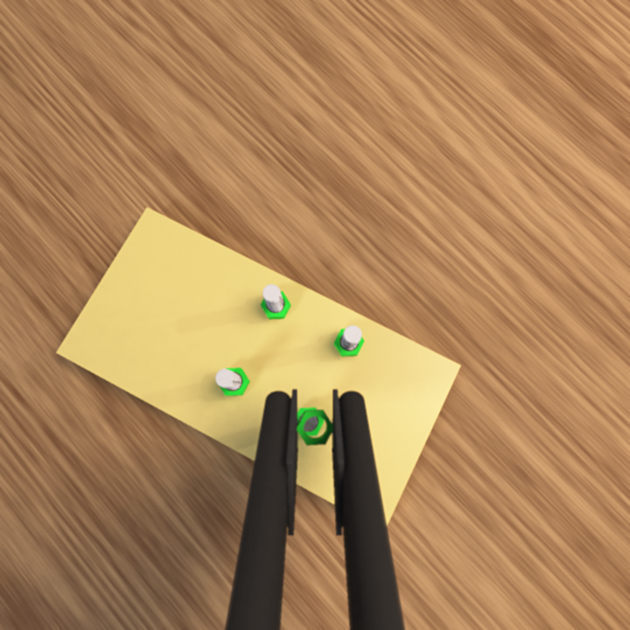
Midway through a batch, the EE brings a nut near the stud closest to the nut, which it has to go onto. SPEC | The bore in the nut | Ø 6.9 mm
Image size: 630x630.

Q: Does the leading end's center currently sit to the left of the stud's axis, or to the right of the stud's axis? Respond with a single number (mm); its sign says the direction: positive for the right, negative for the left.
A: 2.2
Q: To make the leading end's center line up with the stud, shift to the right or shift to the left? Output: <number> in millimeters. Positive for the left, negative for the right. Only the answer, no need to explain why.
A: 2.2
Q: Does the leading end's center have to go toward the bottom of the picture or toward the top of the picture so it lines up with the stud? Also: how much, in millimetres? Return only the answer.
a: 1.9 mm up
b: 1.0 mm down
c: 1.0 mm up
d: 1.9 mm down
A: c
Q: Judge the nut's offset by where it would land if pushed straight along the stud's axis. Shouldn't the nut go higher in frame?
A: Yes
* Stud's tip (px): (307, 422)
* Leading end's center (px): (314, 425)
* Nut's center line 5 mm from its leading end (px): (315, 428)
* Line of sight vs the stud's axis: 1°
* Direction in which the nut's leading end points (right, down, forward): [-0.05, 0.08, 1.00]
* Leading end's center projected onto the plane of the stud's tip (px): (314, 425)
